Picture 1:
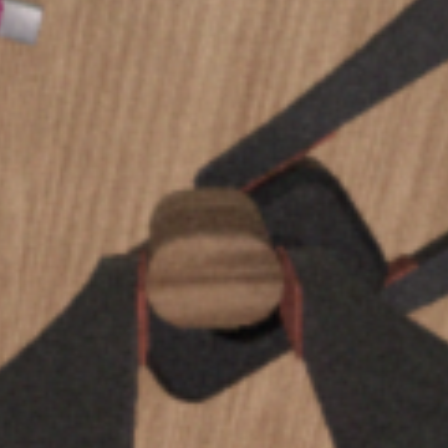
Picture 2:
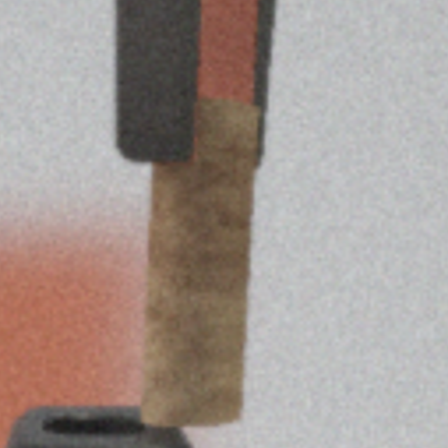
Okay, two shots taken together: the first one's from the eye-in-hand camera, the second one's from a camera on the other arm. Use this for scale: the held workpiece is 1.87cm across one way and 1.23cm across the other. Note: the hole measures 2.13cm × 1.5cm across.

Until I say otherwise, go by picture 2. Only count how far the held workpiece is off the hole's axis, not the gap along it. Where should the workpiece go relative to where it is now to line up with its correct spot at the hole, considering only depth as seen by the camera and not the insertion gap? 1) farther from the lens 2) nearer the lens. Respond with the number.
2
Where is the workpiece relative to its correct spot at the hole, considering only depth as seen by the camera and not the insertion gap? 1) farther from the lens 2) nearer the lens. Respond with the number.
1
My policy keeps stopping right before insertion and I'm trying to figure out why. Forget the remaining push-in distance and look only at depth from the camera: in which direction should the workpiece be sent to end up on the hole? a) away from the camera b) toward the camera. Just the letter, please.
b
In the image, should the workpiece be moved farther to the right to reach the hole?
No
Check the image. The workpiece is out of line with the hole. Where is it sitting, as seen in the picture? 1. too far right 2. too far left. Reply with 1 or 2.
1
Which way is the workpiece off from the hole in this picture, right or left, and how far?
Right, 14.2 mm
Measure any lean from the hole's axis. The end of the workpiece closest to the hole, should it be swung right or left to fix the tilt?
It should be swung right.
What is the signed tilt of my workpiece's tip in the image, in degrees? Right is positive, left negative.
-2°
